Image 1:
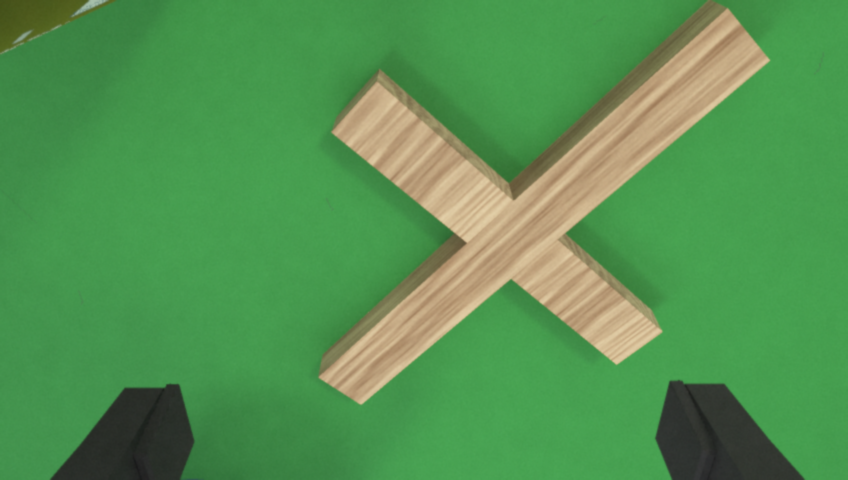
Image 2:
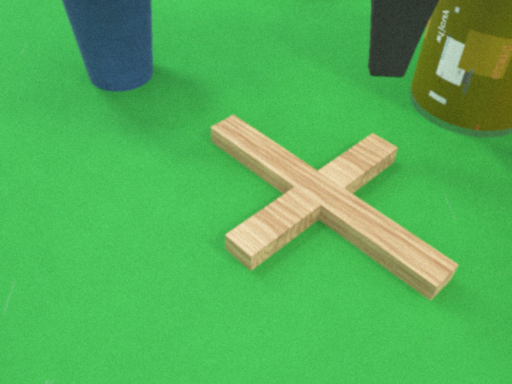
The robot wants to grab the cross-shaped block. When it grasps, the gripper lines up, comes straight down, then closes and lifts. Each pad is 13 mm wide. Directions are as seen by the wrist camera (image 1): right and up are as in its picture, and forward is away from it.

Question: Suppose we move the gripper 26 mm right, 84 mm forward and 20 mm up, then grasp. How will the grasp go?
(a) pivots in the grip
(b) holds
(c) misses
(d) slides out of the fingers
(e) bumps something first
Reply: b

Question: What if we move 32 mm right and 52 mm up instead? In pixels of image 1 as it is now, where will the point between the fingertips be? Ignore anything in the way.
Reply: [635, 73]
